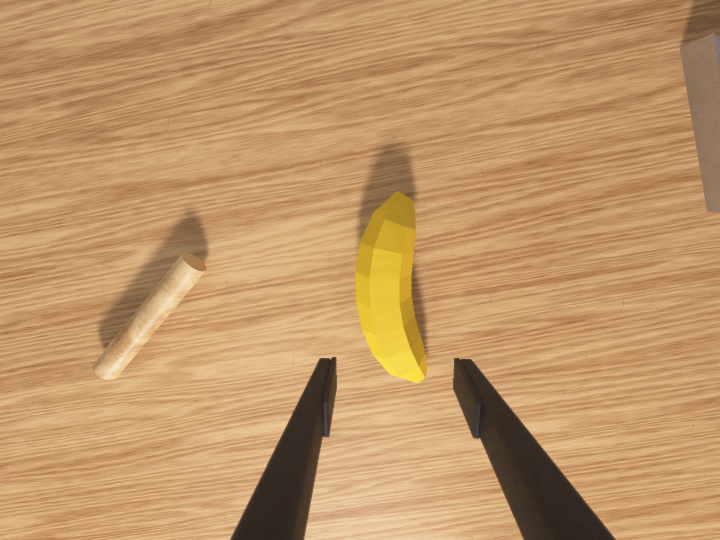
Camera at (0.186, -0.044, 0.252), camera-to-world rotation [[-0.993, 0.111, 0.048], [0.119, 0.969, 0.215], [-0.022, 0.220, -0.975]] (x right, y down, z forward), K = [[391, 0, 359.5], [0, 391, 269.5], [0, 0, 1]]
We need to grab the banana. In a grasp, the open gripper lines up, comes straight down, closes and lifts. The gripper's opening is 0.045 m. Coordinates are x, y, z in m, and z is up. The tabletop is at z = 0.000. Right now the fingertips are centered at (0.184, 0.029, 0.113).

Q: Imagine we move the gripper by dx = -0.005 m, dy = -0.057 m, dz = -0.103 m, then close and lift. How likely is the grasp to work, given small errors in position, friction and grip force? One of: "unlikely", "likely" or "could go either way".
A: could go either way

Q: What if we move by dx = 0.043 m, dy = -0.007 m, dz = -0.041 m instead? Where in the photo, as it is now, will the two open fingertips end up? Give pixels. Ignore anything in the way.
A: (256, 328) and (347, 328)

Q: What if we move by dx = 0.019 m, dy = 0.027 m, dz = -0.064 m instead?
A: (318, 365) and (398, 365)

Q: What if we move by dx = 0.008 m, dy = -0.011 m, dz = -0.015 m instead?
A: (317, 332) and (424, 333)

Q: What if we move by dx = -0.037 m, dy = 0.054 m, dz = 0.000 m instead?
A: (442, 482) and (552, 483)
